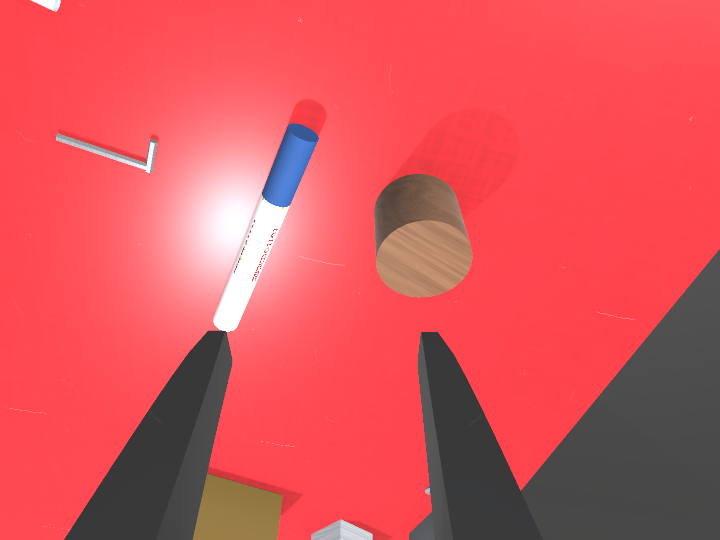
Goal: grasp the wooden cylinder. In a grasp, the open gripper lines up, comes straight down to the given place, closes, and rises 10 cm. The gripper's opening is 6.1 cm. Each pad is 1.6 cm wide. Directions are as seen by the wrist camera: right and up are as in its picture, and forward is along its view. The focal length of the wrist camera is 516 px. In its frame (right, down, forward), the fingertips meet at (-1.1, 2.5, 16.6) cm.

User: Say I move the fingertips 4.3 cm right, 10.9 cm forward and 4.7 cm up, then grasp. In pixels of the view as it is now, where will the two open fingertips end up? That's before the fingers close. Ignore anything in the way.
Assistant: (361, 228) and (475, 229)

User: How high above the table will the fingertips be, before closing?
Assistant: 1.7 cm

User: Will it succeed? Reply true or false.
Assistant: true

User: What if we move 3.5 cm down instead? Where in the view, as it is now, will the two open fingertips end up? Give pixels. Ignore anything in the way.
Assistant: (229, 453) and (418, 454)

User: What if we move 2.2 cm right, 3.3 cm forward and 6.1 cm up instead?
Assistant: (307, 175) and (465, 177)
